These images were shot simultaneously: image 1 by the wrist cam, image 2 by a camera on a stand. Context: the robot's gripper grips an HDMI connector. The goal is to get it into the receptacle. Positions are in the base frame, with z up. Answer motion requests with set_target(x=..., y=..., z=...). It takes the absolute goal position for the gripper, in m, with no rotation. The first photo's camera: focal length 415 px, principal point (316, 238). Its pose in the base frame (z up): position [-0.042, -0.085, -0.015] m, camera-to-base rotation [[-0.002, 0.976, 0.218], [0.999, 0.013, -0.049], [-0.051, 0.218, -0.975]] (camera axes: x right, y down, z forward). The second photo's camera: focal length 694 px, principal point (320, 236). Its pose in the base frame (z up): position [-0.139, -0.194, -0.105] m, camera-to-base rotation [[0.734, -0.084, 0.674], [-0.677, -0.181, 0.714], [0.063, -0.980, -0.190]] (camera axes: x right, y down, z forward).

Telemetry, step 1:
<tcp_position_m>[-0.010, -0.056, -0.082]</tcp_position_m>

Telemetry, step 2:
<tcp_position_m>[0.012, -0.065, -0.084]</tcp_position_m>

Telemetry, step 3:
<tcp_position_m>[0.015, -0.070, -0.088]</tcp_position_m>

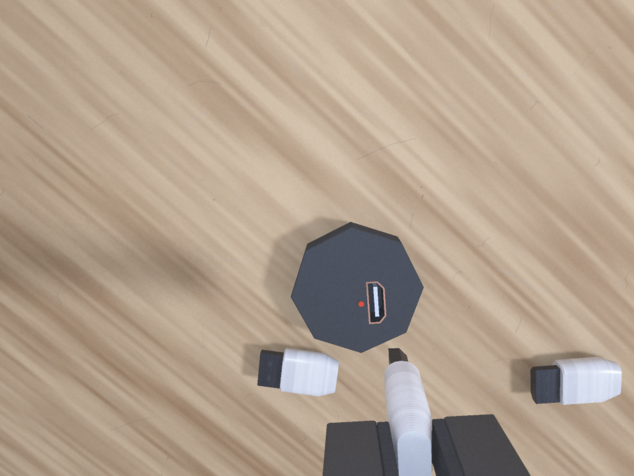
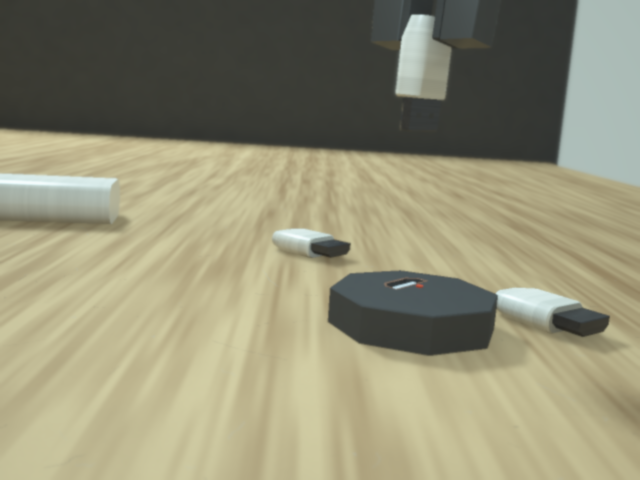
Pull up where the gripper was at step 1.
[-0.010, -0.056, -0.082]

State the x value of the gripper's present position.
0.015 m

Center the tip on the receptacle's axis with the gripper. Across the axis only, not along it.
set_target(x=0.013, y=-0.072, z=-0.088)

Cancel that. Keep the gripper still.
set_target(x=0.015, y=-0.070, z=-0.088)
